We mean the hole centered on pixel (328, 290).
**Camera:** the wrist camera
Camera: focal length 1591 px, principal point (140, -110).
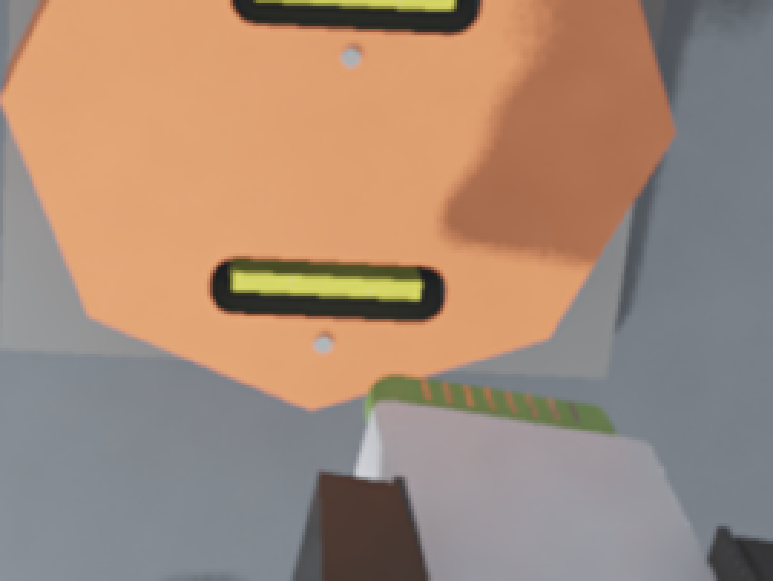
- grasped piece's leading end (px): (487, 415)
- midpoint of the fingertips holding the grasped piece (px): (538, 577)
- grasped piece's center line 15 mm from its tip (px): (521, 516)
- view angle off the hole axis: 31 deg
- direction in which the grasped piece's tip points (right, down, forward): [0.00, -0.29, 0.96]
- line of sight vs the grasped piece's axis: 36 deg

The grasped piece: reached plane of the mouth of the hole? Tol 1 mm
no
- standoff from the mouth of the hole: 1.21 cm

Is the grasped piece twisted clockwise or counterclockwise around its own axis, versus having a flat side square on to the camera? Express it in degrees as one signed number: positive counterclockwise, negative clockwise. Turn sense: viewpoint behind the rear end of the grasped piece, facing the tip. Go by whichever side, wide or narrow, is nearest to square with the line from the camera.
-30

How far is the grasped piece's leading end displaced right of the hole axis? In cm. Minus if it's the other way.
+1.22

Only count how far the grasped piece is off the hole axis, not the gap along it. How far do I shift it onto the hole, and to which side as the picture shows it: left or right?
12.2 mm to the left

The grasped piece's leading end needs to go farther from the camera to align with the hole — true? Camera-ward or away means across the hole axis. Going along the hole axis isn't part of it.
no

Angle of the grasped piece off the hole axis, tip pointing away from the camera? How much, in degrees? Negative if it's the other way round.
0

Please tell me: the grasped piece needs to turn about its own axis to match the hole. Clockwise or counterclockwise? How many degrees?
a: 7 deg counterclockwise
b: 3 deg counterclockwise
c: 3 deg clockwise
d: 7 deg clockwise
a

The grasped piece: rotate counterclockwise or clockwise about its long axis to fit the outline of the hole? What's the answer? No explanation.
counterclockwise
